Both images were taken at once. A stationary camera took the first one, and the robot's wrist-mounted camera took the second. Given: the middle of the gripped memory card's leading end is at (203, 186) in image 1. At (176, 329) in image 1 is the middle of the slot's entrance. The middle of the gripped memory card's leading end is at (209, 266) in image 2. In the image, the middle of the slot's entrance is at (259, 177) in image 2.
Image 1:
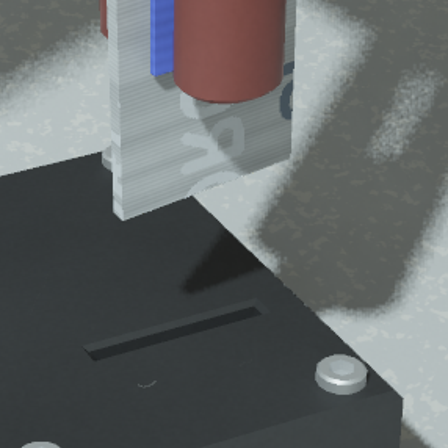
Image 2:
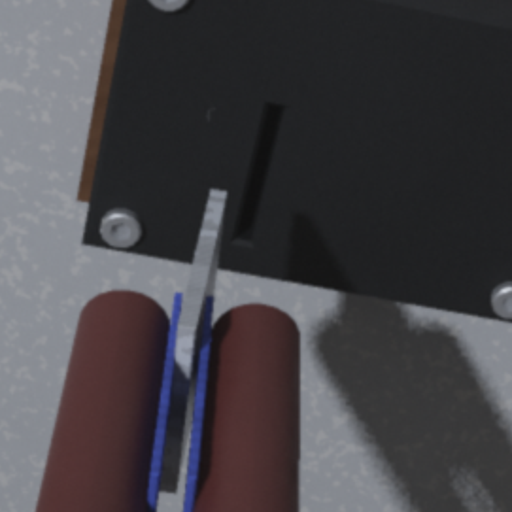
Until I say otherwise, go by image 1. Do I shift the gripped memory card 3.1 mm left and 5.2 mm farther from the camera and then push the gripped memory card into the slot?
No. Tilt the gripped memory card's tail end 5° farther from the camera, pivoting on its leading end. Roll it 5° clockwise, as seen from its tail end. Then make that move, and push it straight in.
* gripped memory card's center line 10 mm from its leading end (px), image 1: (203, 116)
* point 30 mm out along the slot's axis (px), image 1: (178, 127)
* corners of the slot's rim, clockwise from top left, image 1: (88, 347), (254, 301), (263, 310), (96, 357)
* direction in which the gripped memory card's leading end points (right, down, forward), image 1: [0.09, 0.81, 0.57]
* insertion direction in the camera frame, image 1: [0.07, 0.86, 0.51]
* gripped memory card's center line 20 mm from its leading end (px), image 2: (190, 352)
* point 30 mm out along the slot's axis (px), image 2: (252, 296)
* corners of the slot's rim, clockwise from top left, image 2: (268, 106), (284, 109), (250, 243), (235, 241)
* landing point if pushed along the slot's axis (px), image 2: (219, 171)
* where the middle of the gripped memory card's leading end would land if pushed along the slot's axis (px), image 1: (200, 352)
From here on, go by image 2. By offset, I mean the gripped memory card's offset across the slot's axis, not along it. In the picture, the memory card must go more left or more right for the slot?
More right
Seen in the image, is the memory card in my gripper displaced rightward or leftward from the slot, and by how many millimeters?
Leftward, 6.0 mm
